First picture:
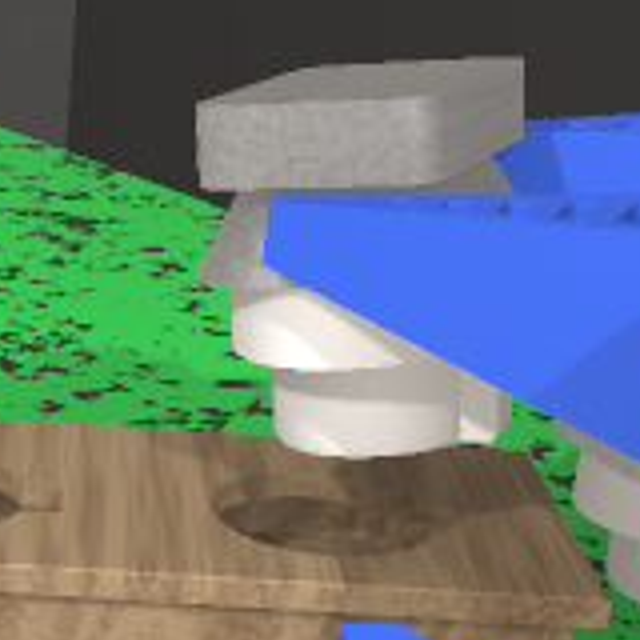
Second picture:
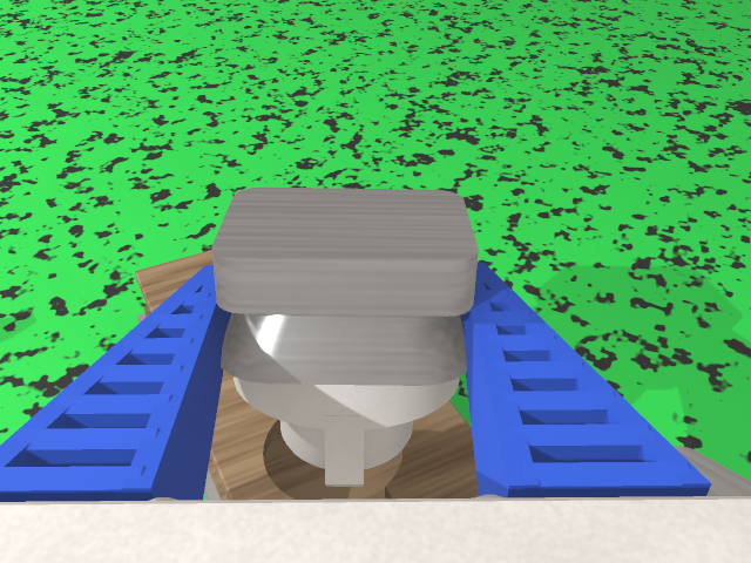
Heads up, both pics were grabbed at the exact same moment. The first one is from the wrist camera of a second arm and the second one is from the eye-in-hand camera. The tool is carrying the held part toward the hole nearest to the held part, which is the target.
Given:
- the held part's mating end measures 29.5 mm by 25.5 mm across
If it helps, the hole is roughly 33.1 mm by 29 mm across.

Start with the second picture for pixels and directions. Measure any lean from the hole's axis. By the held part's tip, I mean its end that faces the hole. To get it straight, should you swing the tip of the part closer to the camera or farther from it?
farther
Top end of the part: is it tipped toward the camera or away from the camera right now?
away
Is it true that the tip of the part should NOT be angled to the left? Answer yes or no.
yes
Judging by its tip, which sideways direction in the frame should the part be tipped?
Right
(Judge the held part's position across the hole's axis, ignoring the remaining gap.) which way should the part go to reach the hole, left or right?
left
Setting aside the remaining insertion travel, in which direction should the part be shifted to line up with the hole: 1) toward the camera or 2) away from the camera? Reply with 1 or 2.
2
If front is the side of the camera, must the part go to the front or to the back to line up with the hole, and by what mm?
To the back, 5 mm.
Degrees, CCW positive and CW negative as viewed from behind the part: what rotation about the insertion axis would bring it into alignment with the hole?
27°
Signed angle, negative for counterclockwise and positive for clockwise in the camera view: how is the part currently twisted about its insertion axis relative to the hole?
27°
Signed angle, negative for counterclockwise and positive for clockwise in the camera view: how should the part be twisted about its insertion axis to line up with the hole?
-27°
